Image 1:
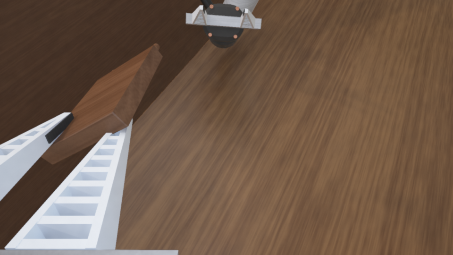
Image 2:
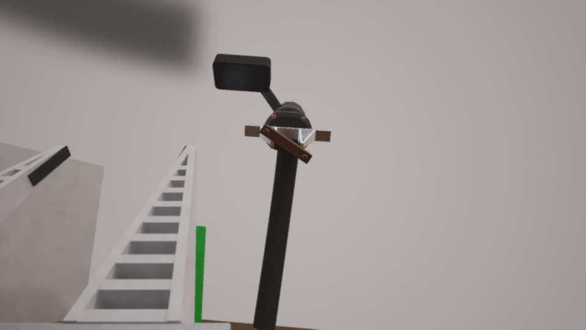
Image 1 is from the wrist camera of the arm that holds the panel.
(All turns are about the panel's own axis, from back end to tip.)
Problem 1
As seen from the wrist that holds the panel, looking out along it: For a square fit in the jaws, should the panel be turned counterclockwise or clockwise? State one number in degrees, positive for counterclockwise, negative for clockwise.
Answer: -30
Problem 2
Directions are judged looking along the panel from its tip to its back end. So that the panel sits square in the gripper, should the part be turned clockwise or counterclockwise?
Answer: counterclockwise
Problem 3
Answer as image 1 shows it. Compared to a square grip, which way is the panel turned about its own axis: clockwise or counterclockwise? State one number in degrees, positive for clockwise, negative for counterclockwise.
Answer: -30
